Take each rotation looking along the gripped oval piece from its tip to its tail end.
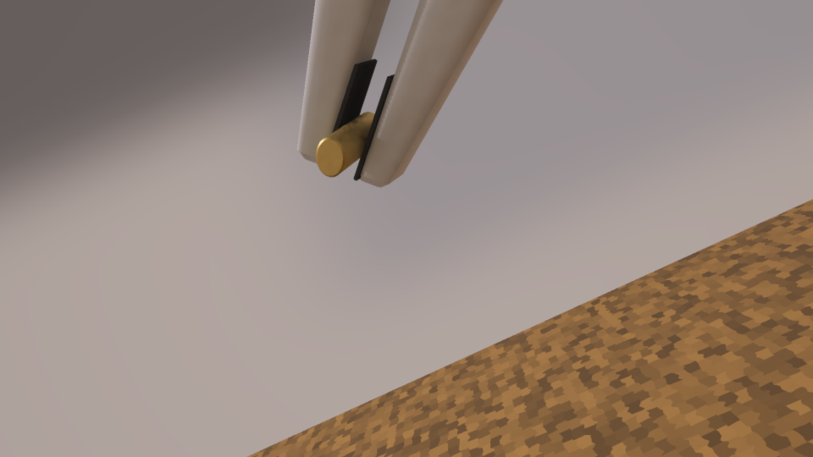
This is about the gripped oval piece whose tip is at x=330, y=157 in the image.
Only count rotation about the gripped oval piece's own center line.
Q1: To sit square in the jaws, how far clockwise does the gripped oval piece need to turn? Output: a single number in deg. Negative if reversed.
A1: +21
